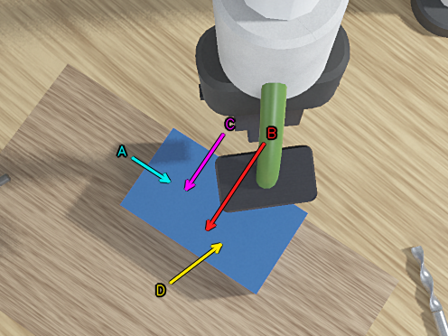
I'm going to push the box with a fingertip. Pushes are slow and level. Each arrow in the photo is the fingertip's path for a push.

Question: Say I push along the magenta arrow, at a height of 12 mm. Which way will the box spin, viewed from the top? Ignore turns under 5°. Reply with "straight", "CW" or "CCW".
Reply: CCW
